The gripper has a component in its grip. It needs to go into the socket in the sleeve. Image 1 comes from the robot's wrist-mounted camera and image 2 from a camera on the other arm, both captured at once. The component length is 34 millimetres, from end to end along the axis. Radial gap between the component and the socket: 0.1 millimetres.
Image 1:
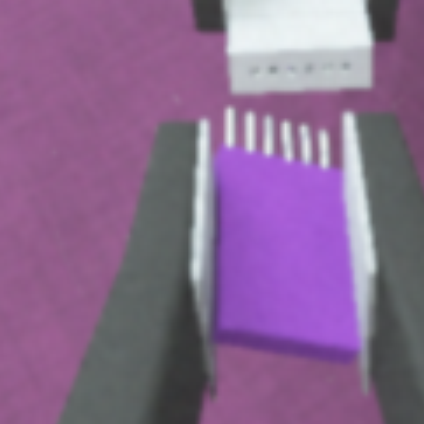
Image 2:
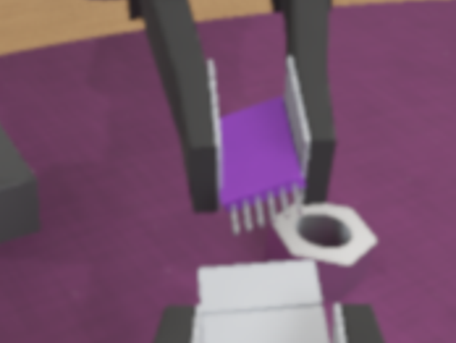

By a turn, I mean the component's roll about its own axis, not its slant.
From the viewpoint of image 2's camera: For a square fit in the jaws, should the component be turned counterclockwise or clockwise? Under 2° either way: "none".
Clockwise
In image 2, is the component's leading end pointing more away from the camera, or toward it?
Toward
